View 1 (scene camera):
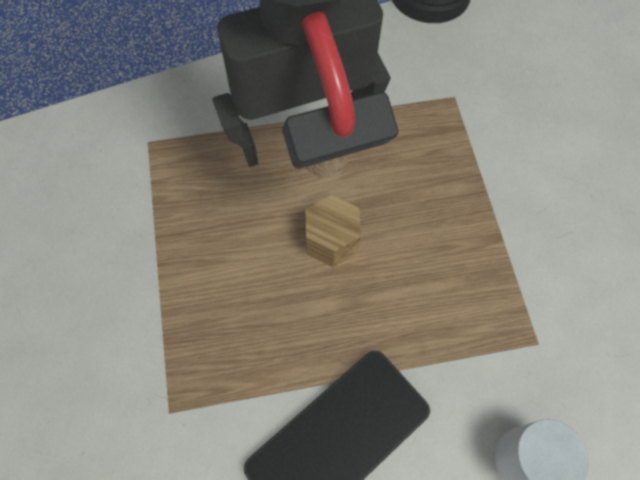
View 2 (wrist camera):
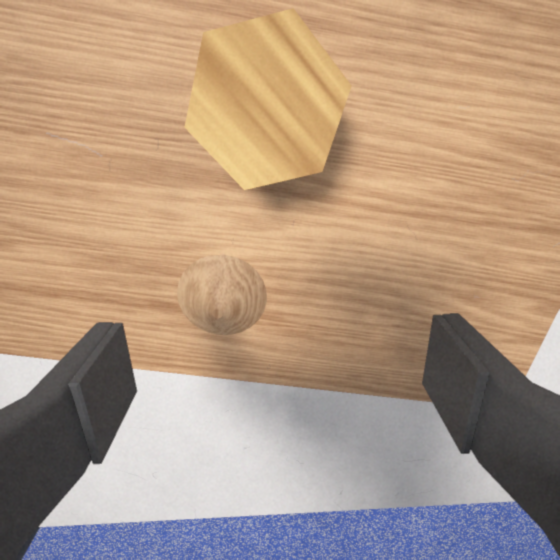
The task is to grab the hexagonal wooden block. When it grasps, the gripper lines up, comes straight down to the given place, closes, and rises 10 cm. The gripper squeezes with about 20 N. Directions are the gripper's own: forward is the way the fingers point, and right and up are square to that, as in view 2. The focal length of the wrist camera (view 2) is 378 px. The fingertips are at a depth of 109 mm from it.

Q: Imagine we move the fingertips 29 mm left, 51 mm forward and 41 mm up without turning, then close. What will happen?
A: A finger hits the hexagonal wooden block on the way in.
